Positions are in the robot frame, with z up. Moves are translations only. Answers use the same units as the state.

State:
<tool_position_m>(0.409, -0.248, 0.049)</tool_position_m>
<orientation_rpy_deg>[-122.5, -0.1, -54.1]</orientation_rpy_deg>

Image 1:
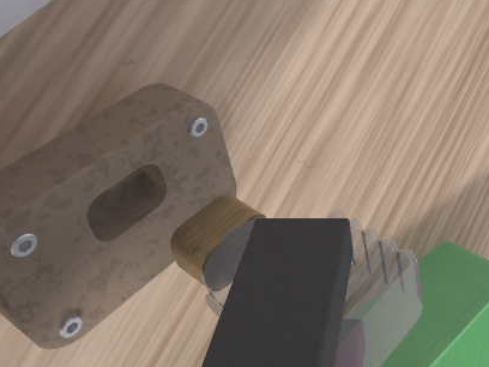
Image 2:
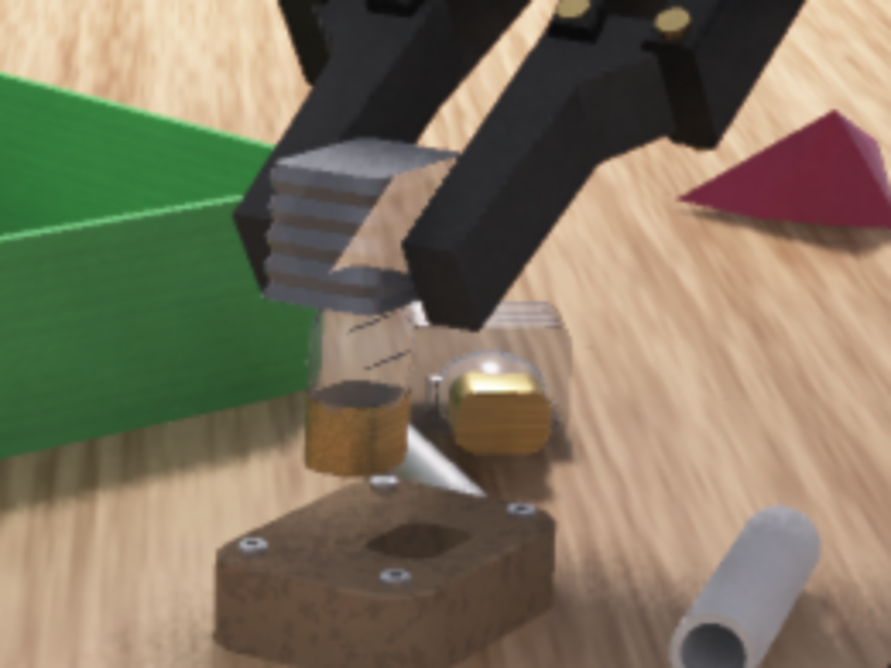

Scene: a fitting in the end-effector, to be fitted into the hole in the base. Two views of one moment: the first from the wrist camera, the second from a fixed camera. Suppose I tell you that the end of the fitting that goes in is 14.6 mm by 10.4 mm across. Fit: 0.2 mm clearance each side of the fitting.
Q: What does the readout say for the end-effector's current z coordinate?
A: 0.049
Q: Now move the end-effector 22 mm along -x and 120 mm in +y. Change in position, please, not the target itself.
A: (-0.022, 0.120, 0.000)
